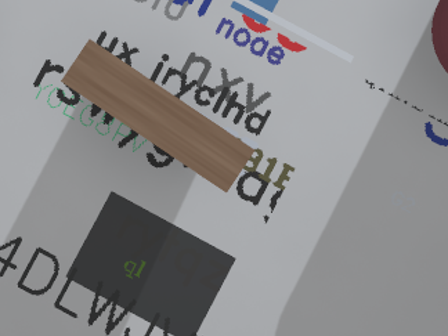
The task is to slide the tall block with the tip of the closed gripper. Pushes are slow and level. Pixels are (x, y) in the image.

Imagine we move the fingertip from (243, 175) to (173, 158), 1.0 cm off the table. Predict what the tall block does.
It slides, and turns clockwise by about 20° (seen from above).
